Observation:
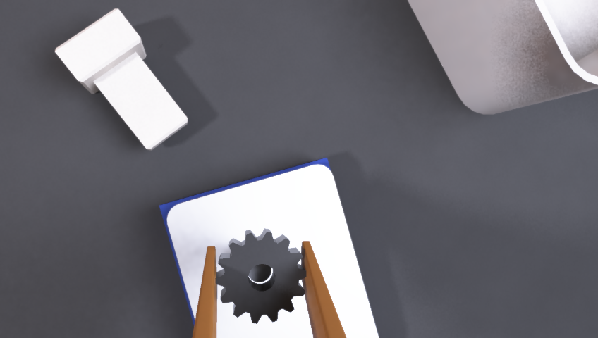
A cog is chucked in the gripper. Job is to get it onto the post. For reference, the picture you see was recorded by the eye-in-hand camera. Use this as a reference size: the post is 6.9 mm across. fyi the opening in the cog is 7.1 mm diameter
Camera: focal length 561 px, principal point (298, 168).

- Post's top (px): (259, 270)
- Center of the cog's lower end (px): (260, 270)
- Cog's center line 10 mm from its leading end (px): (261, 276)
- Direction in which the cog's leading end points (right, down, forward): [-0.11, 0.02, 0.99]
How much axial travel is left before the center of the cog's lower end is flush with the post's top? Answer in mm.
Hard to tell when looking along the axis: probably 0 to 11 mm. A side view would help.
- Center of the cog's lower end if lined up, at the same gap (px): (260, 270)
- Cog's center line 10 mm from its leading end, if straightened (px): (264, 276)
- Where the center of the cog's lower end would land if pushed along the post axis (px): (259, 270)
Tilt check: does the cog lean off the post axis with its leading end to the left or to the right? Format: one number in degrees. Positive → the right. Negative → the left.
4
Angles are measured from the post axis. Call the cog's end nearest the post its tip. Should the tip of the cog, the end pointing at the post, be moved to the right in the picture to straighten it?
No
